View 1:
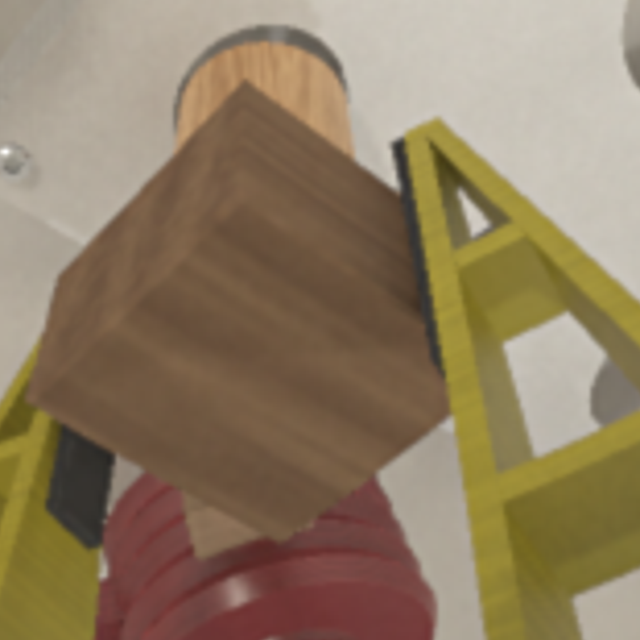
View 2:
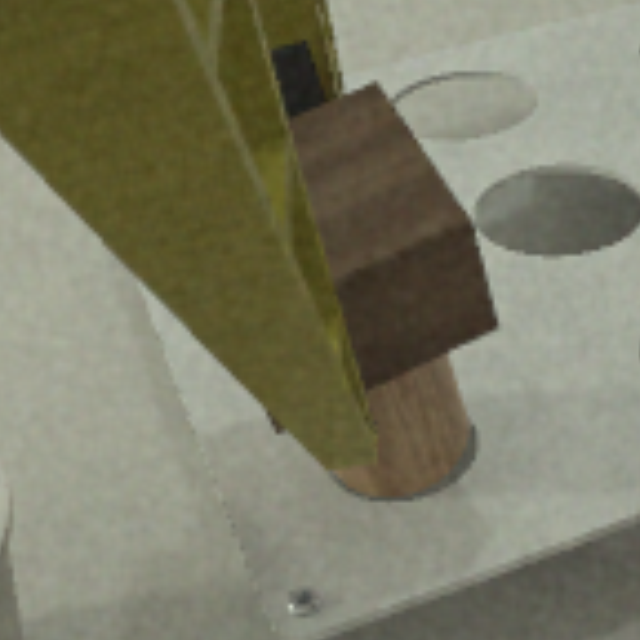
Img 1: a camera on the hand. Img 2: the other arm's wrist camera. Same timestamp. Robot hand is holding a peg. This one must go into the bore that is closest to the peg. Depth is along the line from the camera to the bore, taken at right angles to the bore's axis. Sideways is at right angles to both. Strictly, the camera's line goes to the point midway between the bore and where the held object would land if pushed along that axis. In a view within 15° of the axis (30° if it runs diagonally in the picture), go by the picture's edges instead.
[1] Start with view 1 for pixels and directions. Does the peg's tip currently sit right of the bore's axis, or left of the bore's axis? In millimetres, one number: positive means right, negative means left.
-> -0.5
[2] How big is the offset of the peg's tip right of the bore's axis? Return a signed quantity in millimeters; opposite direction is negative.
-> -0.5
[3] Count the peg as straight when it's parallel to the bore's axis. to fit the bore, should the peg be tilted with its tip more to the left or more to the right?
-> left
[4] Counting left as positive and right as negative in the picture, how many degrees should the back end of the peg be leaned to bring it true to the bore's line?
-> -14°
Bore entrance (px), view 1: [262, 108]
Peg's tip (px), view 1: [264, 119]
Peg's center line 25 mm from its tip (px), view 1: [264, 228]
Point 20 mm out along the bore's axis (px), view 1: [304, 182]
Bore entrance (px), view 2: [401, 448]
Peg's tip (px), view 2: [397, 436]
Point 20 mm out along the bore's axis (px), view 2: [383, 345]
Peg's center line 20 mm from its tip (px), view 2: [366, 355]
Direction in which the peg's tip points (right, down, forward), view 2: [0.15, 0.57, 0.81]
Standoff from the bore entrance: 2.9 mm
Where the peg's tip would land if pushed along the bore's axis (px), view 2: [400, 450]
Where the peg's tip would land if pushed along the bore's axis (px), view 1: [259, 109]
